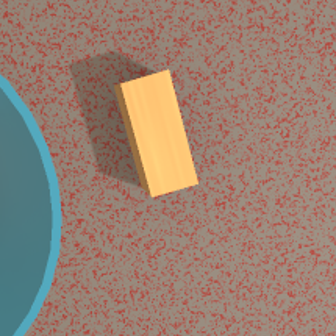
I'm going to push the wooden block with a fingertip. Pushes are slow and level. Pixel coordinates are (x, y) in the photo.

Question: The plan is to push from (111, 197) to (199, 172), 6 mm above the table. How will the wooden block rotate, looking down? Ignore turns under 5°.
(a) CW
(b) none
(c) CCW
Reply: c
